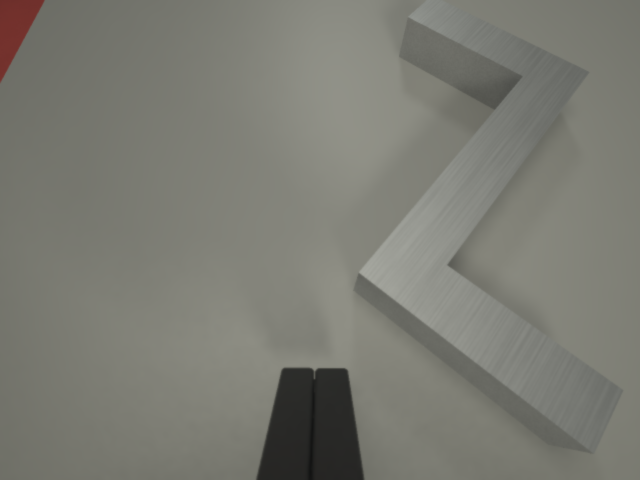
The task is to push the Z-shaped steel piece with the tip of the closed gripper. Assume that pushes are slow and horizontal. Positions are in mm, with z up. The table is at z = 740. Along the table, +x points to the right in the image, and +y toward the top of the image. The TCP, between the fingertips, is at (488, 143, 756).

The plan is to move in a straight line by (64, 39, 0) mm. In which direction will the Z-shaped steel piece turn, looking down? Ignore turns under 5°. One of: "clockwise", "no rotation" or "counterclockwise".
counterclockwise
